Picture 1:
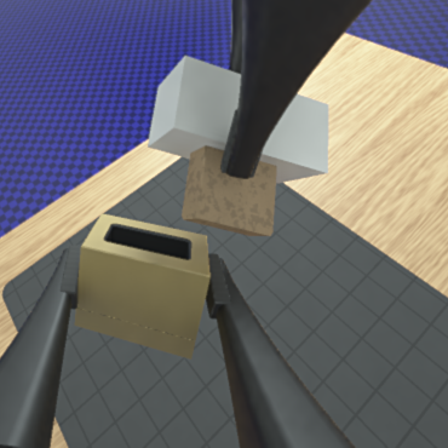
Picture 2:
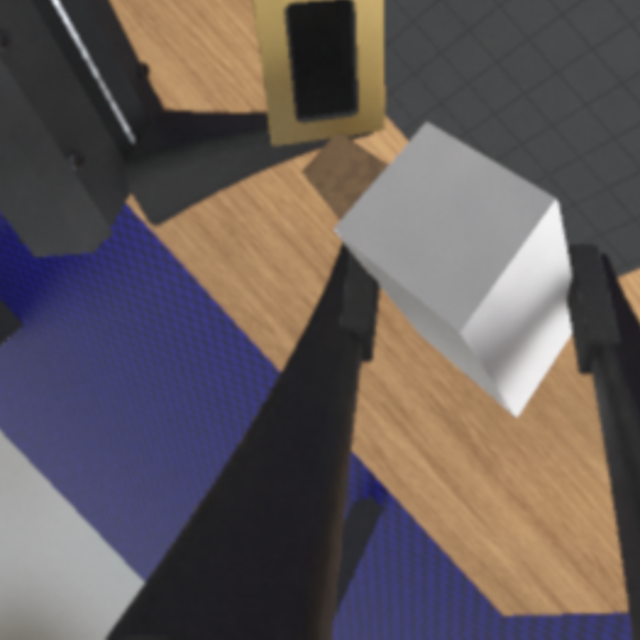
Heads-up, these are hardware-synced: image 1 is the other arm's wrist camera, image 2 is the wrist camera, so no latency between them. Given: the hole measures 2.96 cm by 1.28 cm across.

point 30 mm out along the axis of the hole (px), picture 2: (343, 157)
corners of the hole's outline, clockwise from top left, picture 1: (113, 223), (189, 240), (188, 259), (104, 240)
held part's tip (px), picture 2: (341, 182)
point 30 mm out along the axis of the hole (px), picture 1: (159, 162)
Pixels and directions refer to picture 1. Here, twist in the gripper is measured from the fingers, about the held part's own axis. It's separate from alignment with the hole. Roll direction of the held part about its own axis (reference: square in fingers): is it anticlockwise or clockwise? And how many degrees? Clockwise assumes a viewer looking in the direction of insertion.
24° anticlockwise
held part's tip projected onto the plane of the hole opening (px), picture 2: (335, 151)
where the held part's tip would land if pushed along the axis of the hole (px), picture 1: (219, 254)
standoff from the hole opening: 10.5 mm
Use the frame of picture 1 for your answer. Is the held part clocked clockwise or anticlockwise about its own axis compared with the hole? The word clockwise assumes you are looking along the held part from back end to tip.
anticlockwise
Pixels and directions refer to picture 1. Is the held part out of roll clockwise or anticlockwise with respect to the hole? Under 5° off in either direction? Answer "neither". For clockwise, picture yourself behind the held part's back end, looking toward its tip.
anticlockwise
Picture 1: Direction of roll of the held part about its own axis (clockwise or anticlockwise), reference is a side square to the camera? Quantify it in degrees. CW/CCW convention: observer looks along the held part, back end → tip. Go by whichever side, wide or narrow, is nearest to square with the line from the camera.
32° anticlockwise
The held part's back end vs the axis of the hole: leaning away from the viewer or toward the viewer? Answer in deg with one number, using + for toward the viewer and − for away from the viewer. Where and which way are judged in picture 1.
-34
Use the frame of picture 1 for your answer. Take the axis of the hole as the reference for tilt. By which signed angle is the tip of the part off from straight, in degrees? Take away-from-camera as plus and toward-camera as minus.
-34°
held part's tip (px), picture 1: (225, 227)
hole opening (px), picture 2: (324, 63)
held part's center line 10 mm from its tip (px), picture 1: (228, 199)
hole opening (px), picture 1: (148, 240)
